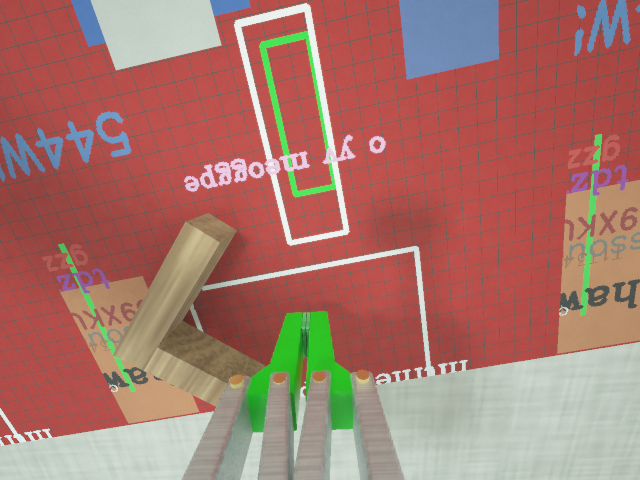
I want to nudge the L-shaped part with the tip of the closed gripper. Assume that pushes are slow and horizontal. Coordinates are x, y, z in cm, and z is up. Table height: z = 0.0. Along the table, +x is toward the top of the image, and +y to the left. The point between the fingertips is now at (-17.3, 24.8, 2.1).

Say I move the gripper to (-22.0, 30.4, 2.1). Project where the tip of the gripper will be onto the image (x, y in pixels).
(214, 395)

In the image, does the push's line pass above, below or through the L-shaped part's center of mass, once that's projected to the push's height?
Below it

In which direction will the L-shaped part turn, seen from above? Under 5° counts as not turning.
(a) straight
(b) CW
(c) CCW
b
